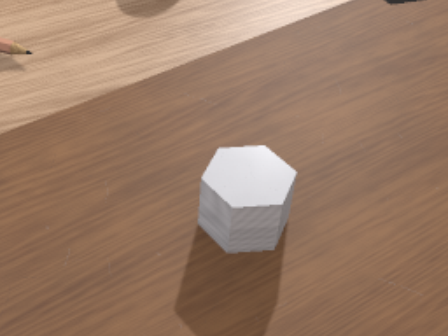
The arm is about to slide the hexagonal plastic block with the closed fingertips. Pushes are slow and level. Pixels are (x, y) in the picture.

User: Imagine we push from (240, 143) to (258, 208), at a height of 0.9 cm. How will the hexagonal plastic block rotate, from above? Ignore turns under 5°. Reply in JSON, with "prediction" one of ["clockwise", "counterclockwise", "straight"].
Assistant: {"prediction": "clockwise"}

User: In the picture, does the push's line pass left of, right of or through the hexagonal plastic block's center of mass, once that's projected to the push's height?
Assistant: Right of it

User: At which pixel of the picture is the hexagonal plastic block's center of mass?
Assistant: (246, 198)
